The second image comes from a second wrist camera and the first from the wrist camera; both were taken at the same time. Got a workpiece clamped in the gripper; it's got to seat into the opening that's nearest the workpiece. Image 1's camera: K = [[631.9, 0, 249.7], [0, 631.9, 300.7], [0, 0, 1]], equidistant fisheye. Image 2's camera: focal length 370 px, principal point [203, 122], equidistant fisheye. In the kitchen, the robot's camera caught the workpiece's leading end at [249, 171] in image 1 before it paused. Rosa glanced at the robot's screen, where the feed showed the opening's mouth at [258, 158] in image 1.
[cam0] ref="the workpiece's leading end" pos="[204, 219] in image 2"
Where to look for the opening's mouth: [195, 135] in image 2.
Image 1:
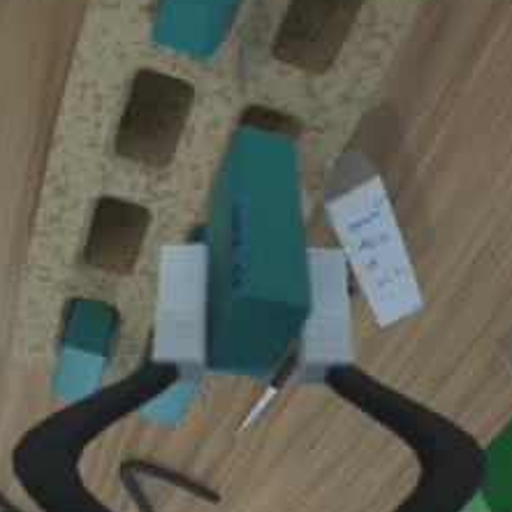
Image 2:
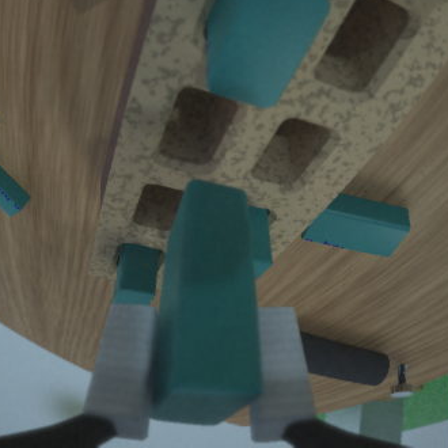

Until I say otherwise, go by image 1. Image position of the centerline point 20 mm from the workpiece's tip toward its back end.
[251, 239]

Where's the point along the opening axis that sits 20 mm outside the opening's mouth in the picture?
[260, 201]

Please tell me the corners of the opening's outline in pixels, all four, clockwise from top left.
[247, 104], [307, 125], [267, 207], [212, 189]

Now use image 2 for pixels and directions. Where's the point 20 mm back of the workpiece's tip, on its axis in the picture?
[202, 293]

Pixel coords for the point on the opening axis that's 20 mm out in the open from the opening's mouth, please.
[192, 199]

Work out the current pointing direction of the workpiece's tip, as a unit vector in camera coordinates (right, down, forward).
[0.02, -0.50, 0.86]

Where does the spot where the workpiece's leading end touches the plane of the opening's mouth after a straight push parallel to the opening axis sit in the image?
[206, 155]

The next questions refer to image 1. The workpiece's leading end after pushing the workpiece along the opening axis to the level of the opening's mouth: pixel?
[248, 130]

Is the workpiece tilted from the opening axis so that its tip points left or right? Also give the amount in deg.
0°

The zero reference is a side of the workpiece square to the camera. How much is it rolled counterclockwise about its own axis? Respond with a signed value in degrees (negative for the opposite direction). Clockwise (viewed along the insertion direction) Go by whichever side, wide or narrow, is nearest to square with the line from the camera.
-19

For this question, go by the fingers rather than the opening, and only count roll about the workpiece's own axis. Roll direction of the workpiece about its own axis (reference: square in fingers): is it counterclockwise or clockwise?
clockwise

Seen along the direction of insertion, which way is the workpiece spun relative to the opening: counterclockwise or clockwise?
It's spun counterclockwise.

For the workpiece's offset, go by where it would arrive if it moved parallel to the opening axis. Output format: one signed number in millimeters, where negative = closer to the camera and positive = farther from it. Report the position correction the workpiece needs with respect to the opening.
7.5

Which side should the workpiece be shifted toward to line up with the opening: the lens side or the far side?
the far side

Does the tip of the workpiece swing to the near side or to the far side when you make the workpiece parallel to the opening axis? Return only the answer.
far side

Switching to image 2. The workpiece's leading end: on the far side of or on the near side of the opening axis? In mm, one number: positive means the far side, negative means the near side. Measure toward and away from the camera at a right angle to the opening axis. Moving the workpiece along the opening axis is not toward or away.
+7.3

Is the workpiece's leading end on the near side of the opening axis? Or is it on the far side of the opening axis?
far side
